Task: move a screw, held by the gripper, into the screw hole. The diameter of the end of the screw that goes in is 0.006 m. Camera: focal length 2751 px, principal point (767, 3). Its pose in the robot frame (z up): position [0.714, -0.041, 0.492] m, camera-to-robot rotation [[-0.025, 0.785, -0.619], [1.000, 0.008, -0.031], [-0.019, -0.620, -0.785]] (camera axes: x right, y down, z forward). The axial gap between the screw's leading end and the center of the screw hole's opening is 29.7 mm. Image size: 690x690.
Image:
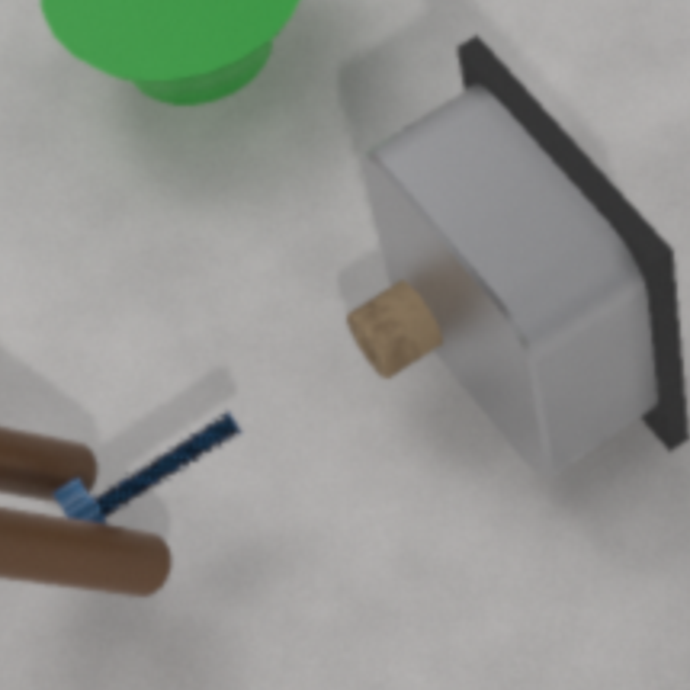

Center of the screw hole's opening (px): (366, 347)
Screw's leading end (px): (235, 421)
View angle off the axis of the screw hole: 79°
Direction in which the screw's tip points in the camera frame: [0.81, -0.51, 0.30]
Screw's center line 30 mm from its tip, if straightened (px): (100, 507)
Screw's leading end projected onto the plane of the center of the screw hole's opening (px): (363, 339)
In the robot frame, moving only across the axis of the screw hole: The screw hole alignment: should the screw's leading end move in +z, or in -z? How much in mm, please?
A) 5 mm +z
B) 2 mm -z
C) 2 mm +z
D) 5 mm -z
B
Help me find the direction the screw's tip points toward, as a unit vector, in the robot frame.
[-0.60, 0.80, 0.07]
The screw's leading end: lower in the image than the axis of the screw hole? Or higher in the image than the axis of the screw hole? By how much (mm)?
Higher, 2 mm
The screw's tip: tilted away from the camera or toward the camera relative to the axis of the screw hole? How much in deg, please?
Toward, 4°
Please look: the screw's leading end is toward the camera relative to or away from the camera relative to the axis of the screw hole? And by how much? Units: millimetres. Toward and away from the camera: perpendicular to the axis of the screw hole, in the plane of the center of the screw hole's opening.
Can't tell exactly from this view: somewhere between 12 mm toward and 2 mm away. A closer look or another angle would help.
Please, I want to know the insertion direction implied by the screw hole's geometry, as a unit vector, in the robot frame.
[-0.63, 0.77, 0.00]
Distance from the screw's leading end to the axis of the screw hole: 2 mm
